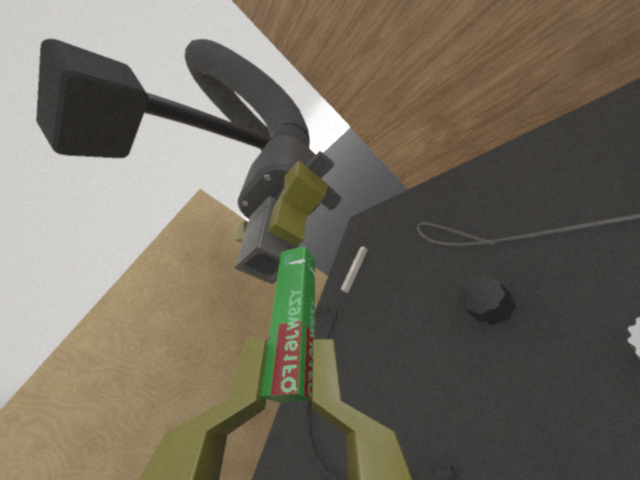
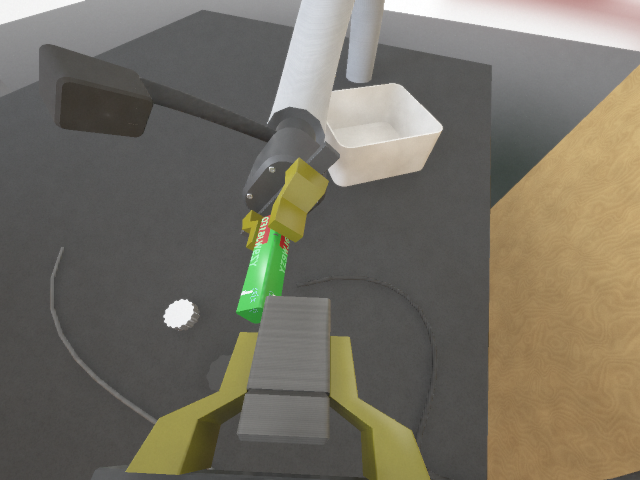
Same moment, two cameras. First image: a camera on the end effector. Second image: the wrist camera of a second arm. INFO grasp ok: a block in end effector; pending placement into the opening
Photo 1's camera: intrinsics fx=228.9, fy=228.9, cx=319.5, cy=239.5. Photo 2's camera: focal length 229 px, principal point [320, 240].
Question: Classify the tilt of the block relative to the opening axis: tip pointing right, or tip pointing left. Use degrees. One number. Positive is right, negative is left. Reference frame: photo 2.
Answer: 0.7
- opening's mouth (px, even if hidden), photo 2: [299, 311]
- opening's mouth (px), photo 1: [265, 267]
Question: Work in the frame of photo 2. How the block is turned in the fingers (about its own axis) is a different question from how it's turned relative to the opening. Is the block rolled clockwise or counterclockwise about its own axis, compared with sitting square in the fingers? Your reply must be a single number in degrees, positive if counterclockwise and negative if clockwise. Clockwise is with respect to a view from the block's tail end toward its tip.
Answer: 22.4
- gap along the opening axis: 0.0003 m
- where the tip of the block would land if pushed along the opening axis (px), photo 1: [298, 257]
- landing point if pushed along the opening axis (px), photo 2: [257, 316]
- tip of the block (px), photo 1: [298, 257]
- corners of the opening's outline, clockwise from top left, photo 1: [243, 268], [260, 253], [287, 266], [270, 279]
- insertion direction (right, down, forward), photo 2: [-0.04, 0.75, -0.67]
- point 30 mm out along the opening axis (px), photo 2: [304, 263]
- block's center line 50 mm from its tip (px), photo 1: [291, 340]
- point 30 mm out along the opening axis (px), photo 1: [256, 310]
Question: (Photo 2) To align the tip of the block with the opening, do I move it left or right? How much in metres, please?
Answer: right, 0.0213 m
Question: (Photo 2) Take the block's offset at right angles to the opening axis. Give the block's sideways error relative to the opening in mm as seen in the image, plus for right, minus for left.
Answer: -21.3 mm
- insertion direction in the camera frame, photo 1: [0.00, -0.74, 0.67]
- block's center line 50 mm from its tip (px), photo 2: [272, 245]
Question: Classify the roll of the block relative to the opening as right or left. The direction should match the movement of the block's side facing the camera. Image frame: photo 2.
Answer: left
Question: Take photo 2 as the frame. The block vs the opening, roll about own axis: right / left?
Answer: left
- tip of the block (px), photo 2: [257, 316]
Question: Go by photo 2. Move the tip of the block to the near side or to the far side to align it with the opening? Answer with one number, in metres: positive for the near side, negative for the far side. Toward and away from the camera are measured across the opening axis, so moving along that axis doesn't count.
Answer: 0.0133
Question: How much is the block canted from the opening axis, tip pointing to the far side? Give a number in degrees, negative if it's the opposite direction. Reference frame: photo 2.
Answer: 0.2
